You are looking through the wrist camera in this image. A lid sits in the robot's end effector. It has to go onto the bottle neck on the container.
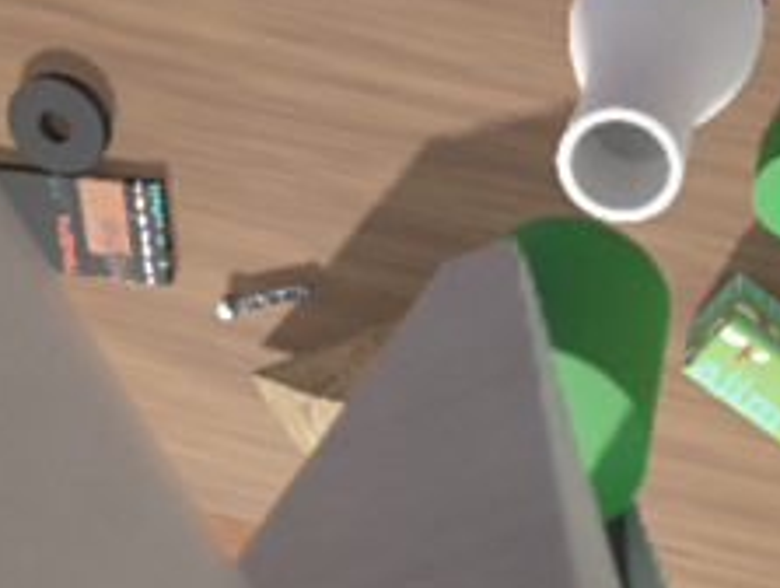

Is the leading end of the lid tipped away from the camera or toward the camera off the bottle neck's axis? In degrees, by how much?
2° toward
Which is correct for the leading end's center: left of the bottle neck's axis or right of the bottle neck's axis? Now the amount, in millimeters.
0 mm
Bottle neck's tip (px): (619, 166)
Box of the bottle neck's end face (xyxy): [558, 108, 682, 222]
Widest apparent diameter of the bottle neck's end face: 125 px
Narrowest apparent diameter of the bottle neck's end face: 111 px
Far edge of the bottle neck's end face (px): (602, 218)
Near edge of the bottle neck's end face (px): (637, 111)
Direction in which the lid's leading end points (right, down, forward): [0.16, -0.43, 0.89]
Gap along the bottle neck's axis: 33 mm
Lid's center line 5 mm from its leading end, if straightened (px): (562, 328)
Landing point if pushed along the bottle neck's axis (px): (618, 161)
